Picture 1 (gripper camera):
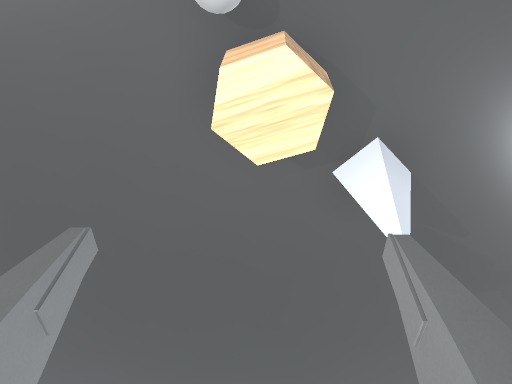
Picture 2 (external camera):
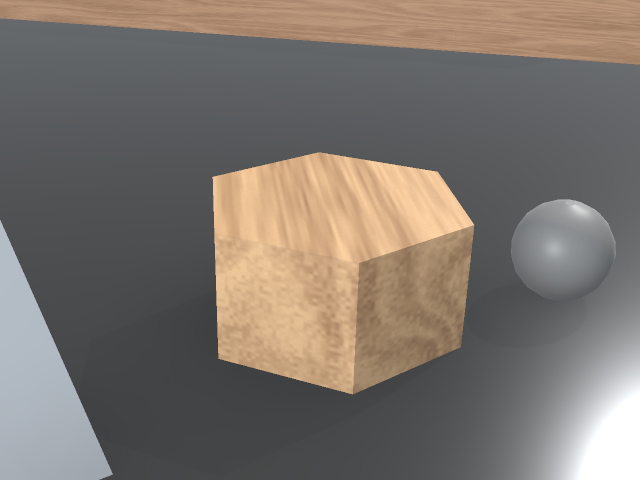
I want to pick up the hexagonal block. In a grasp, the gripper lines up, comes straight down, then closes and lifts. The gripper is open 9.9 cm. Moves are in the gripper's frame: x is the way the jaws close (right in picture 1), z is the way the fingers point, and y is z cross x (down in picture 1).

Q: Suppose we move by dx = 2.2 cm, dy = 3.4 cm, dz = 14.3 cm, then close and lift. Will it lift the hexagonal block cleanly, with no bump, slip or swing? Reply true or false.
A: false

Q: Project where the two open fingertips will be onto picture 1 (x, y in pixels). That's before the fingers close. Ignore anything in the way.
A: (215, 141) and (356, 143)

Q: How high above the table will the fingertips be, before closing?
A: 2.6 cm
